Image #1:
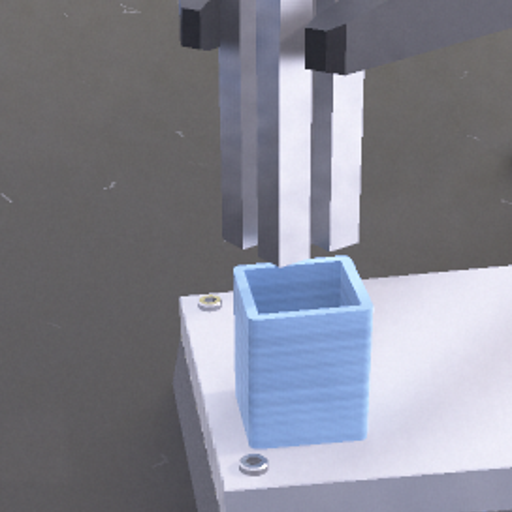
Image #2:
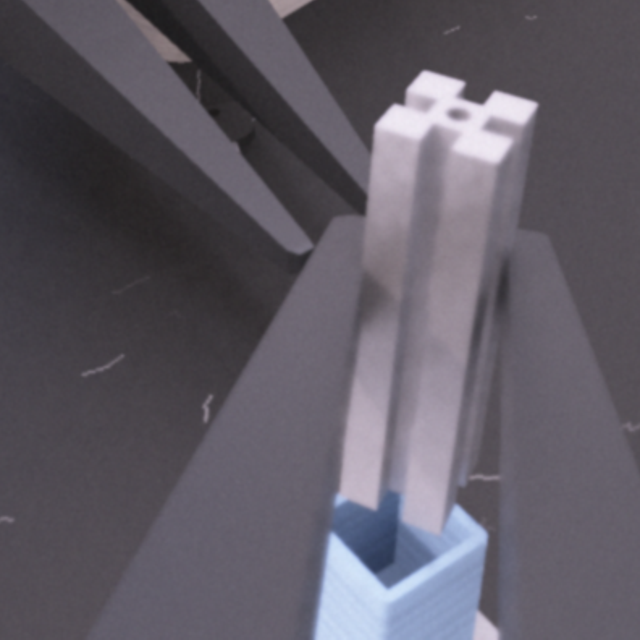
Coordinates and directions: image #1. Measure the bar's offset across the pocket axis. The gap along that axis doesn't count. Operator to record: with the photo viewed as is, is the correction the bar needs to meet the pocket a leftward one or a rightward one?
Rightward
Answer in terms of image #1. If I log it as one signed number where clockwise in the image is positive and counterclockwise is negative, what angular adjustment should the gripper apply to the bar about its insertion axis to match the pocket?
27°
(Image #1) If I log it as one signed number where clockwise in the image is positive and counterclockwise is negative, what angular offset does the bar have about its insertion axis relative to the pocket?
-27°
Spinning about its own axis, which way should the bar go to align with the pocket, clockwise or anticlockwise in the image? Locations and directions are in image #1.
It should go clockwise.
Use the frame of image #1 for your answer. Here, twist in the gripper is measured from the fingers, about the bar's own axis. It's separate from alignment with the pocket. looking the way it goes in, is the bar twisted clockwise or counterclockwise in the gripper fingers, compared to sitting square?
clockwise
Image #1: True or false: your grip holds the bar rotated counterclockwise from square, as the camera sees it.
False
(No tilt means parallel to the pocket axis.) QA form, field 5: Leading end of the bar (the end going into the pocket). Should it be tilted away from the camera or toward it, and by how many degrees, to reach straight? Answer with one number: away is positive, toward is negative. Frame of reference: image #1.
3°
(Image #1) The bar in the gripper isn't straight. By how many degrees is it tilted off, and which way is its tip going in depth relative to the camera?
3°, tip toward the camera
